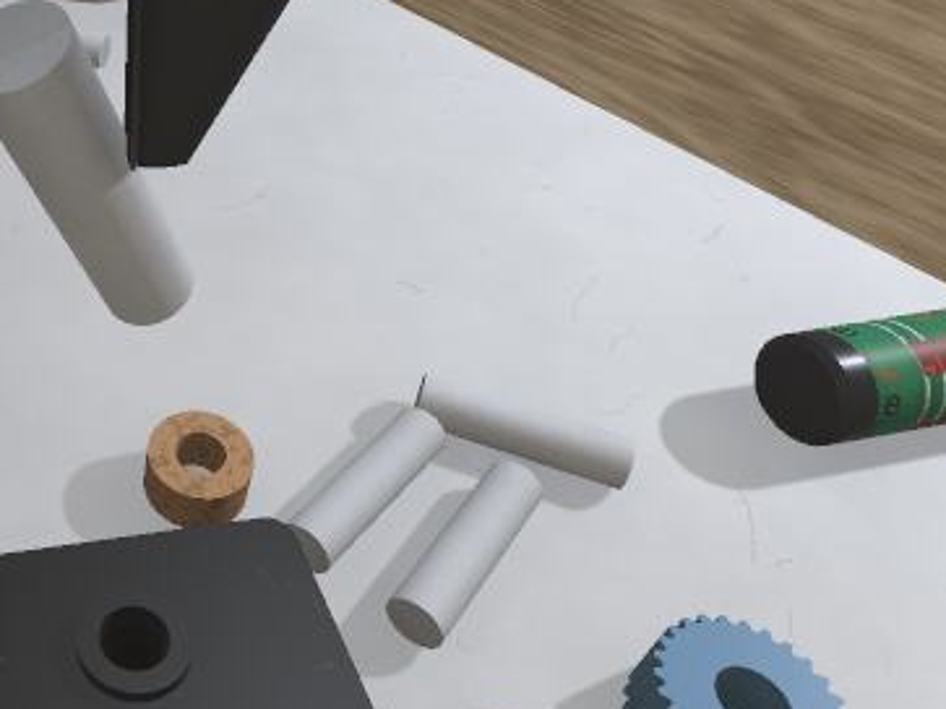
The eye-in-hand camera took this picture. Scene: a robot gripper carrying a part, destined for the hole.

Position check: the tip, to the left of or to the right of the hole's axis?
Left
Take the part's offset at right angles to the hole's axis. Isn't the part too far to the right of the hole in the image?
No
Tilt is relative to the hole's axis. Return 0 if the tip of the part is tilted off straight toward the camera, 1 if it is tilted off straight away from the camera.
1
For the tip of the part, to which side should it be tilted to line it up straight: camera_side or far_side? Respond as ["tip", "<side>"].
["tip", "camera_side"]
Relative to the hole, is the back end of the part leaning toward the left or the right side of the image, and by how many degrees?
Toward the left side, 18 degrees
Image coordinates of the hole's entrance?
[134, 637]
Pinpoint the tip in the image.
[148, 284]
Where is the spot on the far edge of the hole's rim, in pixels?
[136, 606]
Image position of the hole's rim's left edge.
[98, 633]
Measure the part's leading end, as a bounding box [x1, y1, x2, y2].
[104, 245, 193, 325]
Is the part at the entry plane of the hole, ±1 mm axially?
No
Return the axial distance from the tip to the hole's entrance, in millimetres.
79.6 mm
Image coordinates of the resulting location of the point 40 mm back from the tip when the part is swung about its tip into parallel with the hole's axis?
[167, 7]
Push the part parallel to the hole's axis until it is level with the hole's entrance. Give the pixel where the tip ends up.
[125, 637]
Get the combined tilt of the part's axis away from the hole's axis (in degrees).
28°
